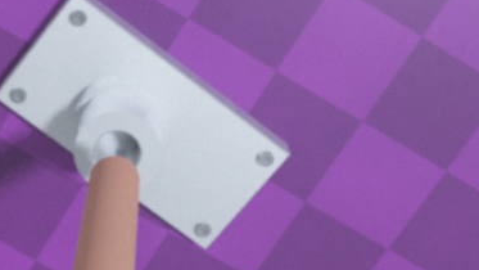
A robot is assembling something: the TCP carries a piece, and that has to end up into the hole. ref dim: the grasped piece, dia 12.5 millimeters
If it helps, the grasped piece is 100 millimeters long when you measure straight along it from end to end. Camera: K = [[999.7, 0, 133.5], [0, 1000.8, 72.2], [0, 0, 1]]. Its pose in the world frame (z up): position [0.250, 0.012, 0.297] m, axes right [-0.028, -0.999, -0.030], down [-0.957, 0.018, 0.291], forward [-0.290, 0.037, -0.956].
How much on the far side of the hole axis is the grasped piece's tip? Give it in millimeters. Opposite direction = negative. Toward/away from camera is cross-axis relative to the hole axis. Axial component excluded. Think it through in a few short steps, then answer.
Tip at (114, 179), hole at (117, 152)
Gap along the axis ≈ 30.4 mm
Pushed straight in, it lands at (120, 136)
Its miss has a component of 16.9 px to the near side
Scale that way ≈ 3.37 px/mm
Offset = 16.9 / 3.37 = 5.0 mm
=> -5.0
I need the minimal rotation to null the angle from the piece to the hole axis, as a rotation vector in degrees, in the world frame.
[0, 0, 0]
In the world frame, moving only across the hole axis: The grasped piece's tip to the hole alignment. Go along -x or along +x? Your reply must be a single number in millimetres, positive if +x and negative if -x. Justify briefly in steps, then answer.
Move right ≈ 0.0 mm, along [-0.15, -0.99, 0.00]
Move to the far side ≈ 5.0 mm, along [-0.99, 0.15, 0.00]
x: 0.0 × -0.15 + 5.0 × -0.99 = -5.0 mm
=> -5.0
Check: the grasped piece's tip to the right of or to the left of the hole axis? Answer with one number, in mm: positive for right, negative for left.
0.0
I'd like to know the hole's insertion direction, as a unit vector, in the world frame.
[0.00, 0.00, -1.00]
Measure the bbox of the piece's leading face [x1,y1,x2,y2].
[89, 155, 139, 202]
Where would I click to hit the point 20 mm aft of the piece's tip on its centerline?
(110, 213)
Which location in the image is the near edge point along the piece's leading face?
(117, 156)
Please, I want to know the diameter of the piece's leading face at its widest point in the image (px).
50
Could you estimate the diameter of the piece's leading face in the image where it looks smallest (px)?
46
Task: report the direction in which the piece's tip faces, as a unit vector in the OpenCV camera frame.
[0.03, -0.29, 0.96]
